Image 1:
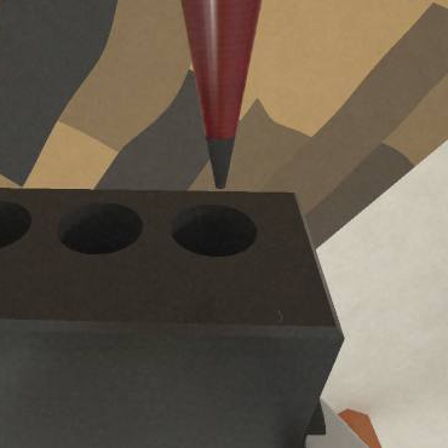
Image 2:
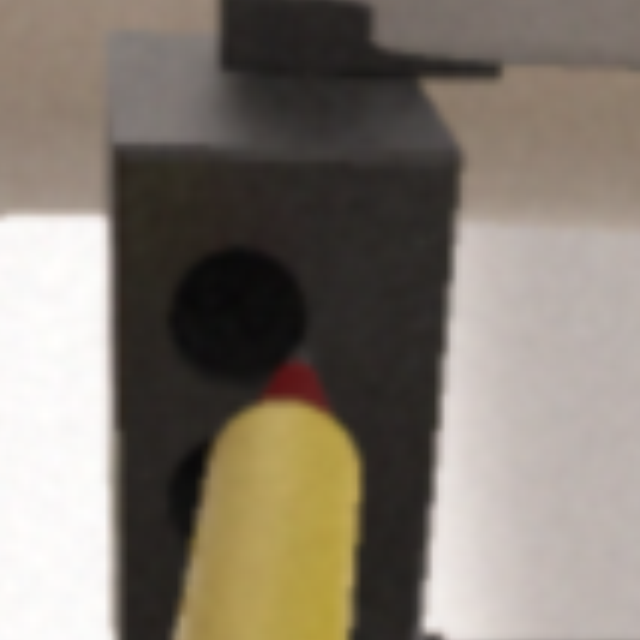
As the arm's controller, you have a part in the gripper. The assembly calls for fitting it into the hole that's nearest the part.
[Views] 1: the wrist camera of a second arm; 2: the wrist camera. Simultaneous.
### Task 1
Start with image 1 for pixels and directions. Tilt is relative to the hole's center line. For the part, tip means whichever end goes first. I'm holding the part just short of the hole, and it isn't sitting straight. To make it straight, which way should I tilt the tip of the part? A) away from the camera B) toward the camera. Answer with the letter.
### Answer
A
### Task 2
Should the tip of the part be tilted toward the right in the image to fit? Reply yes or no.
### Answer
no
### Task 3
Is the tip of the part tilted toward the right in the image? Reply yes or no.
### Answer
yes
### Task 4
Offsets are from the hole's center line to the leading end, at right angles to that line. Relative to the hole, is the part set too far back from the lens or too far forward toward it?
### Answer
Too far forward toward the lens, 4.0 mm.
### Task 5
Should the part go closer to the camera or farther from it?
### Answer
Farther
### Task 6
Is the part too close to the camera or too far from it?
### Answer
Too close
